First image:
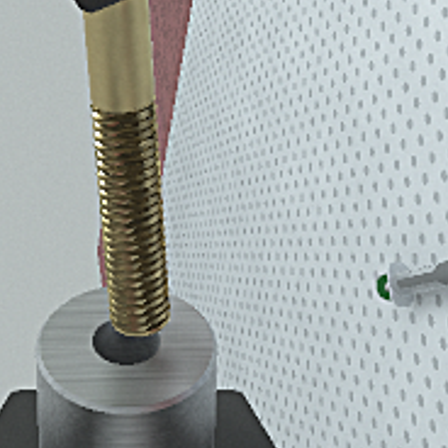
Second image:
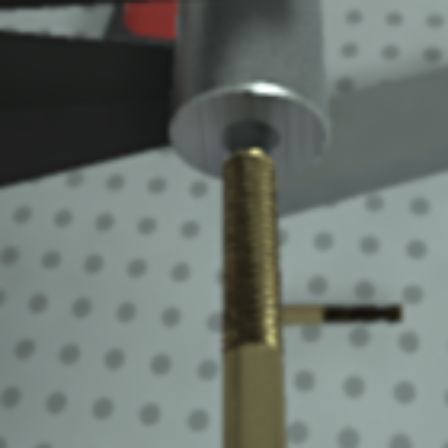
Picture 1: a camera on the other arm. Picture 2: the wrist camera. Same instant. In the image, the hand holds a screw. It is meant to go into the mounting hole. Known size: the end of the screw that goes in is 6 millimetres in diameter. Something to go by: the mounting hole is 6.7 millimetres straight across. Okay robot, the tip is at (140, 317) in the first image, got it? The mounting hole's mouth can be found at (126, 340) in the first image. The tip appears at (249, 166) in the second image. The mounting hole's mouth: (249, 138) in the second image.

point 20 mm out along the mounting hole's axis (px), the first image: (126, 156)
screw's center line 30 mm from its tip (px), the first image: (117, 25)
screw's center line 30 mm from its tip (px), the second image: (254, 433)
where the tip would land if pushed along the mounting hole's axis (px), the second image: (249, 146)
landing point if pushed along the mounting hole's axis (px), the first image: (140, 340)
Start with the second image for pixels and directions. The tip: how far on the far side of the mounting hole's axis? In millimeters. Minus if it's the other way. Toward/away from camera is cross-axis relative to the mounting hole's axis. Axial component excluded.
1
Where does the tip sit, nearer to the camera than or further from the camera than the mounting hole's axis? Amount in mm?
further, 1 mm
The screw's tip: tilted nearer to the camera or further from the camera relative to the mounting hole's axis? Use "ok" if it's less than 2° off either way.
further
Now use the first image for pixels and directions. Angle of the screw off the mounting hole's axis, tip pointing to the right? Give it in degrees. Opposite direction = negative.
4
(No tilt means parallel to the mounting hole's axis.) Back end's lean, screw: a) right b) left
b
